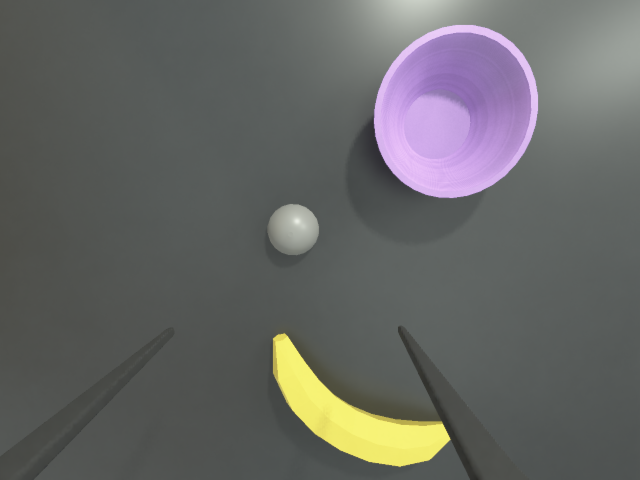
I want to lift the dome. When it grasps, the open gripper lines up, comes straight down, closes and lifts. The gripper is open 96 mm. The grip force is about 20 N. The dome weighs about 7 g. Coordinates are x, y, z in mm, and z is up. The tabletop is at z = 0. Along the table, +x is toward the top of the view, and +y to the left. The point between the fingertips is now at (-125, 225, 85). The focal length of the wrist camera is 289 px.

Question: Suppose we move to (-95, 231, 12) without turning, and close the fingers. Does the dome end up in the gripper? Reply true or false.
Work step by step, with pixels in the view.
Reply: Open fingertips: (217, 231) and (364, 230)
Their height above the table: 12 mm
Way in: clear.
The fingers overlap it by 6 mm from their tips.
They meet a corner or a slope.
That's too steep for friction to hold.
Answer: false

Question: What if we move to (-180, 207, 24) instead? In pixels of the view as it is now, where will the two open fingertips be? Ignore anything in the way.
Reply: (254, 359) and (397, 358)

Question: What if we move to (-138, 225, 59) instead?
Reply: (201, 329) and (384, 327)
